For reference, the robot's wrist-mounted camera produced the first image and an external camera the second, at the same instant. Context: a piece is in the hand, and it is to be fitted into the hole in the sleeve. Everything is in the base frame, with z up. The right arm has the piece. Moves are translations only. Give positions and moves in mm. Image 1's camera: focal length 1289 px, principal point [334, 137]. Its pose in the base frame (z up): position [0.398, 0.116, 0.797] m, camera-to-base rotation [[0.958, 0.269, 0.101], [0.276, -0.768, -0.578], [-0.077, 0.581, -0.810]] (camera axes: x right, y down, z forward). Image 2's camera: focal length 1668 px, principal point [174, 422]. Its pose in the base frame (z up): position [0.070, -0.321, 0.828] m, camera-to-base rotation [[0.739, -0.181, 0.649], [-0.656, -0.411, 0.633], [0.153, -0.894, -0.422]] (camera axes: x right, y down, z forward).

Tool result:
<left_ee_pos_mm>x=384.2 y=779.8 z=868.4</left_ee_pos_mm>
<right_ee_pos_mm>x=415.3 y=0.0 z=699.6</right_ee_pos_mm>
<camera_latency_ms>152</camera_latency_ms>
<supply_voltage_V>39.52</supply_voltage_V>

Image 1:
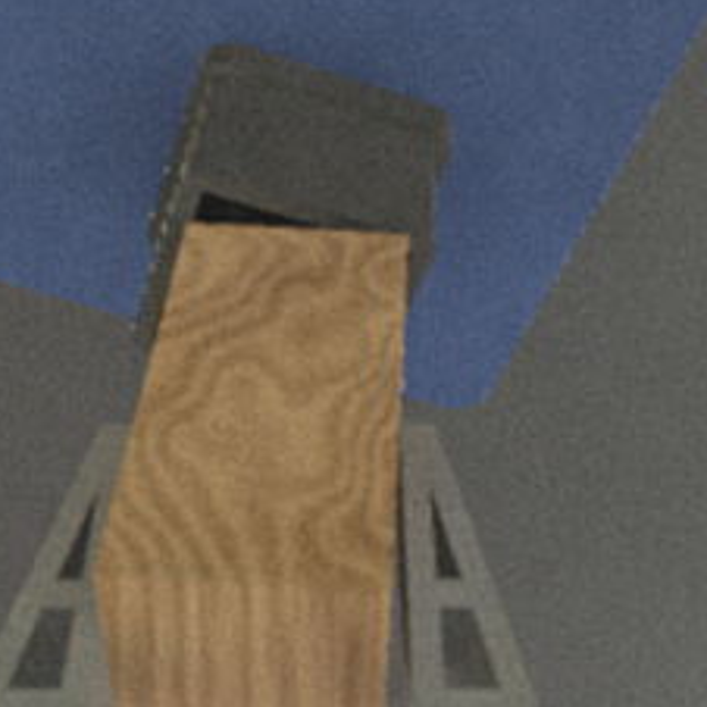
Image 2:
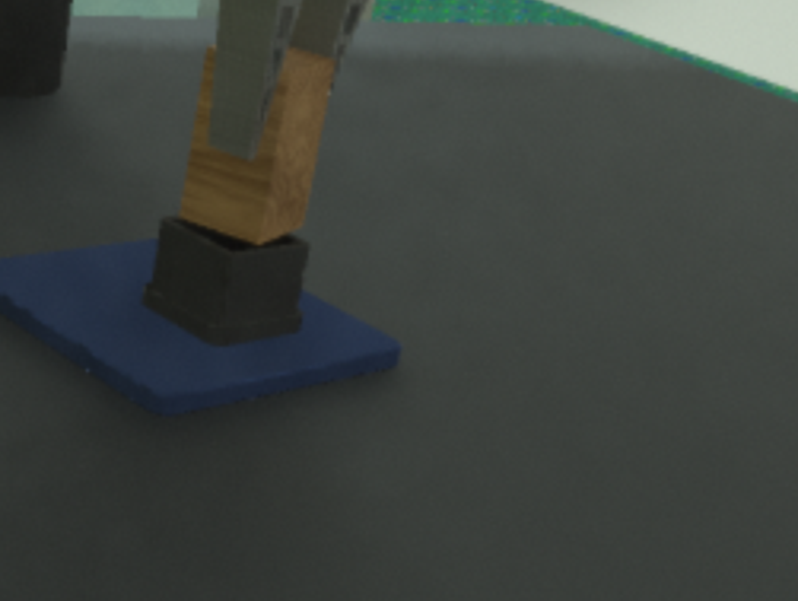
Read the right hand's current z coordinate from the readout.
699.6 mm

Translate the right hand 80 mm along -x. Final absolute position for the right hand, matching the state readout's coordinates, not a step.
x=335.3 y=0.0 z=699.6
